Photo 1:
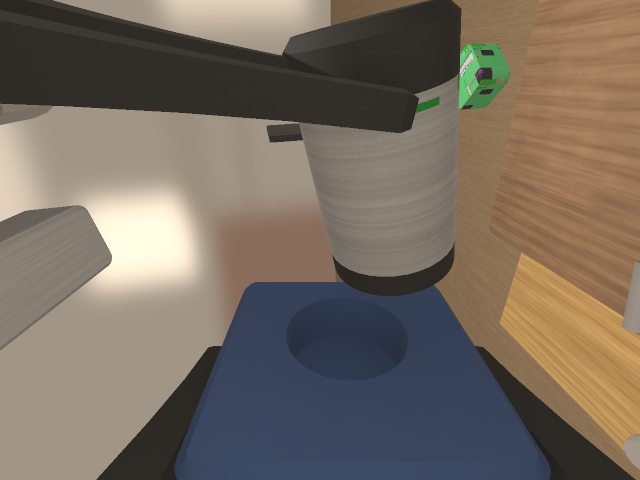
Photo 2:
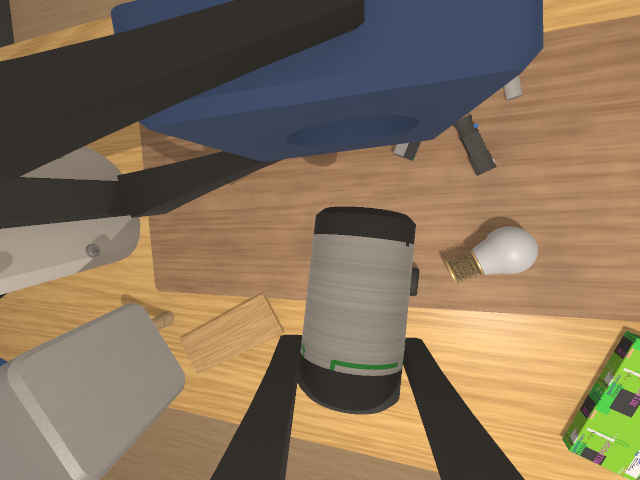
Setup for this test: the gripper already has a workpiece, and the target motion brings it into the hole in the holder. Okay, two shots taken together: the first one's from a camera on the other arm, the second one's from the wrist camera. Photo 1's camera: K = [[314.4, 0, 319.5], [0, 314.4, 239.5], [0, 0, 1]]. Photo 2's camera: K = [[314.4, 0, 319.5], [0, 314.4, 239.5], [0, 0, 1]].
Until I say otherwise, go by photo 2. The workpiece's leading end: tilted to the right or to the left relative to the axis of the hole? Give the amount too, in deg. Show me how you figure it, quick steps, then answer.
Leading end at [365, 214]
50 mm back along its center line: [347, 388]
If it were straight, that would be at [379, 372]
The difference has a component of 31.7 px to the left
At about 3.36 px/mm, that's 31.7 / 3.36 = 9.4 mm
Its back end leans asin(9.4 / 50) = 11° that way, so its leading end points to the right
=> right, 11°
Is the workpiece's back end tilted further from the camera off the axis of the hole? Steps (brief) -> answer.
If it were straight, the workpiece would be seen about 94° from end-on
It's seen about 82° from end-on
Its back end leans 94 - 82 = 12° nearer to the camera, so its leading end points further from the camera
=> no
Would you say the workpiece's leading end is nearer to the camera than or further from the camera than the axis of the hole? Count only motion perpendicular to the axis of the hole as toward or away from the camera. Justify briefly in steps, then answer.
Photo 2: leading end at [365, 214], hole at [351, 133]
Photo 1: leading end at [392, 260], hole at [346, 331]
Let g be the gap along the axis, d the offset away from photo 2's camera, and s the offset to the right in photo 2
s ≈ 1.9 mm
In photo 2 it looks 22.9 mm out along the axis: 0.98 g + 0.17 d = 22.9
In photo 1 it looks 10.8 mm across the axis (right is positive): 1.0 d - 0.09 s = 10.8
Solving: g = 21.5 mm, d = 11.0 mm
=> further
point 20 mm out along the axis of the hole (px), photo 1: [348, 267]
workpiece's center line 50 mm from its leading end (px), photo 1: [365, 25]
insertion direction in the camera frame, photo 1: [0.00, 0.92, 0.40]
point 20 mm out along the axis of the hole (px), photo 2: [358, 213]
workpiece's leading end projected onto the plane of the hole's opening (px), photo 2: [358, 139]
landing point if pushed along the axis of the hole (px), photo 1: [385, 327]
